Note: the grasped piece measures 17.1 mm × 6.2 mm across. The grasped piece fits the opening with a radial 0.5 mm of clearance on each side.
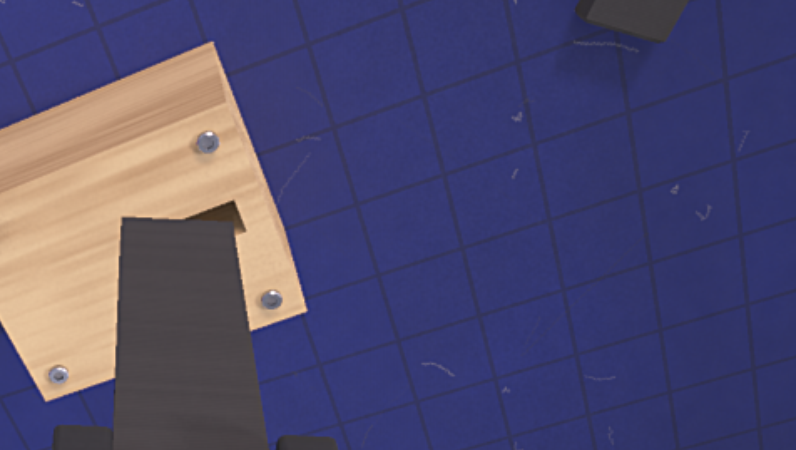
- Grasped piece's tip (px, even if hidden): (175, 234)
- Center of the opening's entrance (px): (195, 232)
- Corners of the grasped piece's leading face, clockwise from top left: (126, 218), (226, 224), (223, 250), (124, 245)
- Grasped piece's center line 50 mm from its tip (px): (186, 435)
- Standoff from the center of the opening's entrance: 32 mm
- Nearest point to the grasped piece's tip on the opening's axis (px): (206, 322)
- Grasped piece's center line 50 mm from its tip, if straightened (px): (192, 432)
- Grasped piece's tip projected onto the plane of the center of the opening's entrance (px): (168, 153)
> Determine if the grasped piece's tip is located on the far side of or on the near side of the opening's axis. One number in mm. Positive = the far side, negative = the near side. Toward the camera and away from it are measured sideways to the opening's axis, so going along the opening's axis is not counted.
-17
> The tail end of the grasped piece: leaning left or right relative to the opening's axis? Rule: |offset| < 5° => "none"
none
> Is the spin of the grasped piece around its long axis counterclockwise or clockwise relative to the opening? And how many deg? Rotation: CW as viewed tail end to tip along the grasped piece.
Clockwise, 26°
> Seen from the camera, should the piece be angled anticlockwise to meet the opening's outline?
Yes
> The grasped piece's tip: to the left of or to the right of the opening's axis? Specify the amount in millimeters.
Left, 3 mm
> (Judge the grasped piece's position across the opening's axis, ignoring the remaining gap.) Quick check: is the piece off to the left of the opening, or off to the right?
It's off to the left.
